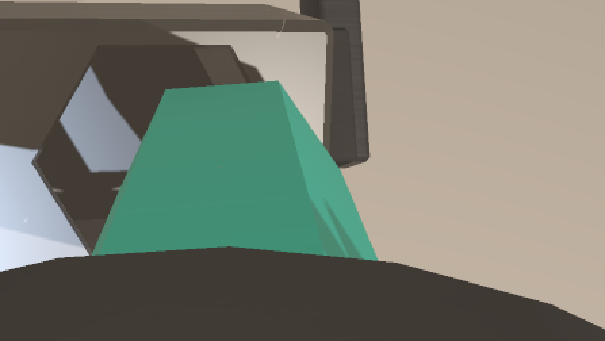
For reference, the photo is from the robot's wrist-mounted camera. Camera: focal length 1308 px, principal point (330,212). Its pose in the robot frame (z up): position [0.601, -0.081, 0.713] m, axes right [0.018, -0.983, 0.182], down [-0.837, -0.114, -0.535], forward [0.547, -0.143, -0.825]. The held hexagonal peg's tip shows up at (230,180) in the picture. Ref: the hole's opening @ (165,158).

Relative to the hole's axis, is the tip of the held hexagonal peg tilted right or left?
right
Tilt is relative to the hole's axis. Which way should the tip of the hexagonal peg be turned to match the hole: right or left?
Left
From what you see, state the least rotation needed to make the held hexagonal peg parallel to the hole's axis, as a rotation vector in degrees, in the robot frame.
[10, 1, 11]
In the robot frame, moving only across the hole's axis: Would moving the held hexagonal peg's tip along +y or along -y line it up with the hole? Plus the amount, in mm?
11 mm +y
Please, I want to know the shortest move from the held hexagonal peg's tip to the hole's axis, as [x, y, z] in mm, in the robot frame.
[-0.2, 11.2, 3.2]
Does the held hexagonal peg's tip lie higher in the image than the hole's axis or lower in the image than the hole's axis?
lower
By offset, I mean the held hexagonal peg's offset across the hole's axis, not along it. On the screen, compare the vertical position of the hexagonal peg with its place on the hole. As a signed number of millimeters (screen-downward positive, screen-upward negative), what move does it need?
-4 mm
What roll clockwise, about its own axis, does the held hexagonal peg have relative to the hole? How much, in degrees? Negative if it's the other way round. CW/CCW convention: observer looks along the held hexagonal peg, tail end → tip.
-6
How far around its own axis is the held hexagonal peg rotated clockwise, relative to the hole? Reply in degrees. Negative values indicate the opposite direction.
-6
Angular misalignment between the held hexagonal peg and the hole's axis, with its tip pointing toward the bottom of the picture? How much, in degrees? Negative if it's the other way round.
1
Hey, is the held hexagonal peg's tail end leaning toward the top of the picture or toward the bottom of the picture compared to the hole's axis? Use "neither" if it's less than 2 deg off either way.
neither
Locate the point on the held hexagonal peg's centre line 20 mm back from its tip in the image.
(230,203)
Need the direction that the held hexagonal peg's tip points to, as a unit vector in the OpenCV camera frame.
[-0.07, -0.22, 0.97]
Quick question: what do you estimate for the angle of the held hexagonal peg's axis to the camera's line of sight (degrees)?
11
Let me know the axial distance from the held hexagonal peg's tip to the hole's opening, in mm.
5
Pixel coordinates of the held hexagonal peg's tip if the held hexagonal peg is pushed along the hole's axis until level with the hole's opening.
(223,174)
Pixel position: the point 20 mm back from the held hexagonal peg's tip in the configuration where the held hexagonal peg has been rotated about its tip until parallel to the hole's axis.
(260,204)
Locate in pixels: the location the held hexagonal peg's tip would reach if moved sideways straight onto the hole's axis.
(171,164)
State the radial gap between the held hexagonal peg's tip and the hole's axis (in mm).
12
